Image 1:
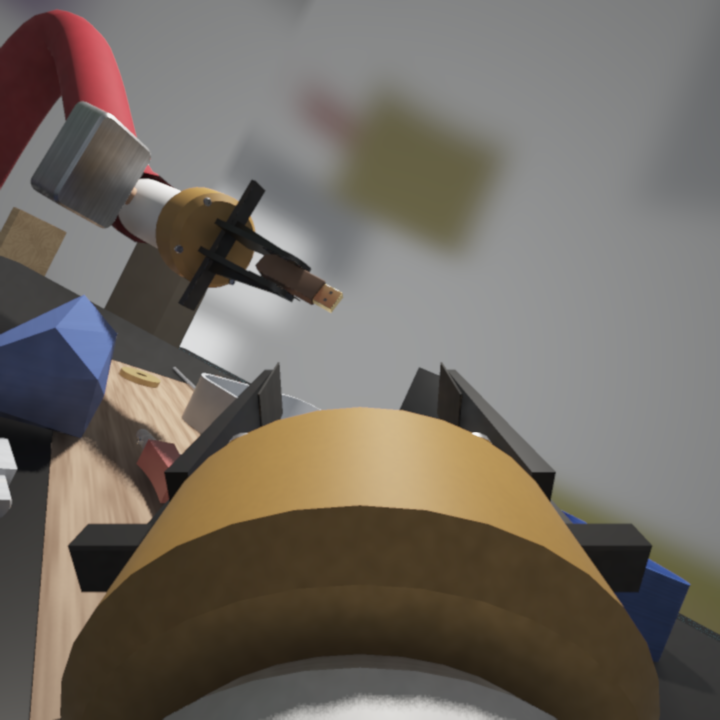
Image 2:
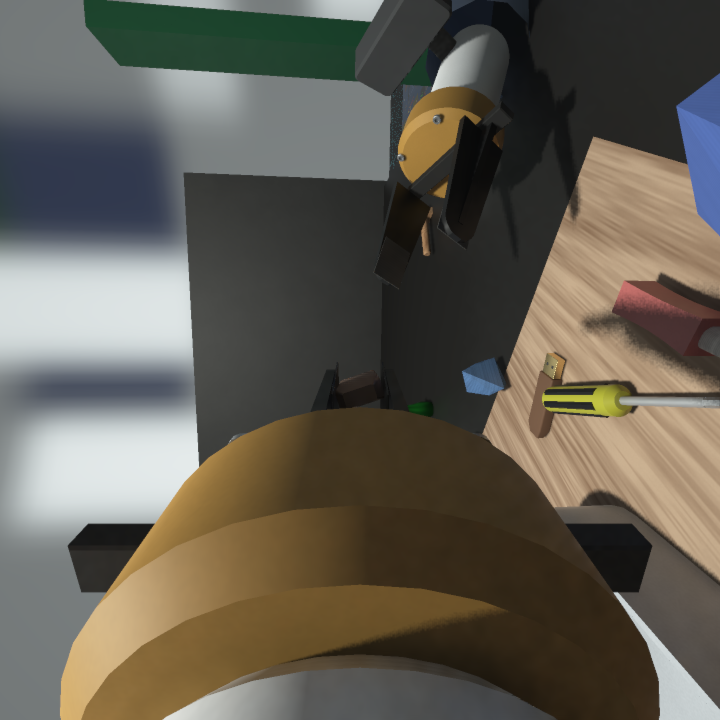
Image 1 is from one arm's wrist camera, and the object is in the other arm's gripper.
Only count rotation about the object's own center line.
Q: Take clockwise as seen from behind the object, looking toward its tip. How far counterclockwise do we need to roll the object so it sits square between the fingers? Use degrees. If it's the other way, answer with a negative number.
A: -19
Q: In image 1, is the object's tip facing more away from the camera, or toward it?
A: Toward
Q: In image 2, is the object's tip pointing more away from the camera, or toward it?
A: Away
